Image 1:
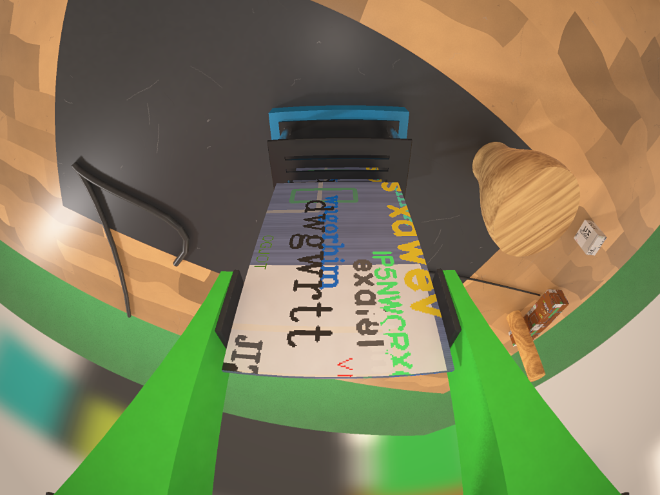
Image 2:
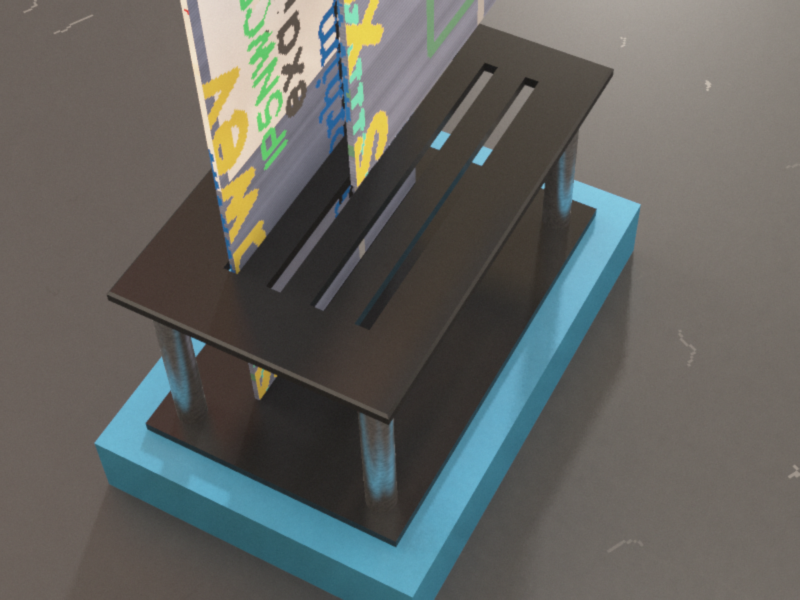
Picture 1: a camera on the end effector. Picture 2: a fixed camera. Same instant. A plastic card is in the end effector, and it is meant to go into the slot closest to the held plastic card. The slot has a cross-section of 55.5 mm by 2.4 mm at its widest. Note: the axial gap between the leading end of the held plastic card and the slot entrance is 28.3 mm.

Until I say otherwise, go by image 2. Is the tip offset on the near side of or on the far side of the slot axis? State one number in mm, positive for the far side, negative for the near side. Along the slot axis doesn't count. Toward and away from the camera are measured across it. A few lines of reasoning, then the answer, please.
Image 2: tip at [453, 54], slot at [452, 194]
Image 1: tip at [337, 182], slot at [337, 157]
Let g be the gap along the axis, d the offset away from image 2's camera, and s the offset to the right in image 2
s ≈ 0.0 mm
In image 2 it looks 18.8 mm out along the axis: 0.67 g + 0.75 d = 18.8
In image 1 it looks 0.0 mm across the axis (right is positive): -0.89 d - 0.45 s = 0.0
Solving: g = 28.1 mm, d = 0.0 mm
Final answer: 0.0

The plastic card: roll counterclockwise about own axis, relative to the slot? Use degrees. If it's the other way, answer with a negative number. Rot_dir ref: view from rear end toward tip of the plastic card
0
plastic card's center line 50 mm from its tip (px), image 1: [337, 264]
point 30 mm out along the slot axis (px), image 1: [337, 184]
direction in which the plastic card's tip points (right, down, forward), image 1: [0.01, -0.65, 0.76]
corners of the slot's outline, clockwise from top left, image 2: [525, 76], [539, 81], [369, 330], [354, 323]
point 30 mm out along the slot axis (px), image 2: [453, 44]
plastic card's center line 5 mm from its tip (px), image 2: [453, 25]
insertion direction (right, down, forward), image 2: [0.03, 0.61, 0.79]
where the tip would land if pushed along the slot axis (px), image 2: [452, 194]
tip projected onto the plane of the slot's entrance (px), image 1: [337, 157]
